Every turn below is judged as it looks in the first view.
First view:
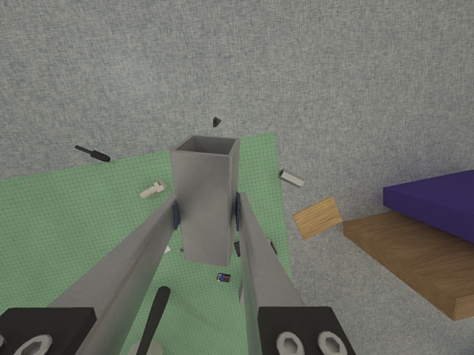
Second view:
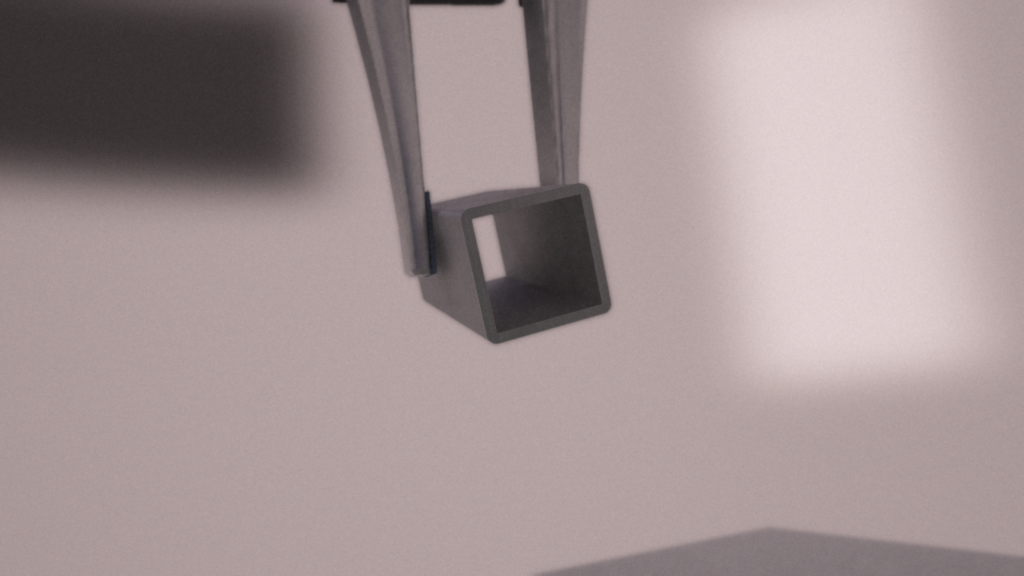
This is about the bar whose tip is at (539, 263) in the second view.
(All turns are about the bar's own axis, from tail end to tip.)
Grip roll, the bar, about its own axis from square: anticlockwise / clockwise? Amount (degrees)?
clockwise, 10°

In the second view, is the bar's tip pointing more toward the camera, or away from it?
toward

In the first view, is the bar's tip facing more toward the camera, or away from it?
away
